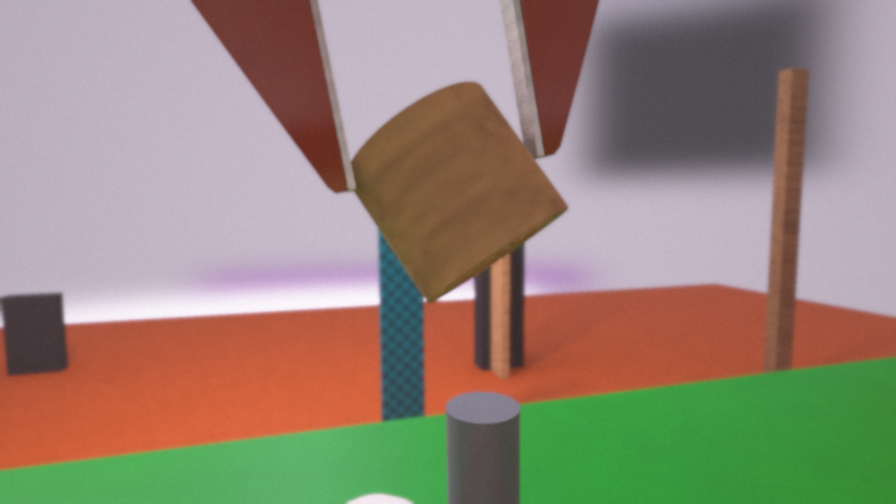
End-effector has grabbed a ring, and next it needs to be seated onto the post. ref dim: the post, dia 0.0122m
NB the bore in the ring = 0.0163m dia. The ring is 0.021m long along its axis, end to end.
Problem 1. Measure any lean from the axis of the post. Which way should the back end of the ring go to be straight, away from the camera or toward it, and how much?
Toward the camera, 11 degrees.

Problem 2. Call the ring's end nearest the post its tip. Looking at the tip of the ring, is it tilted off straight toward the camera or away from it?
Toward

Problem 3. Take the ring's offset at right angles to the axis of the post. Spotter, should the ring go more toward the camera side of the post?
No

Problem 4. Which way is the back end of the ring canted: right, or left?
It's canted left.

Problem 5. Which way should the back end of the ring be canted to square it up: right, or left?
It should be canted right.

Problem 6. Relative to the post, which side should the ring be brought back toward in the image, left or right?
Left
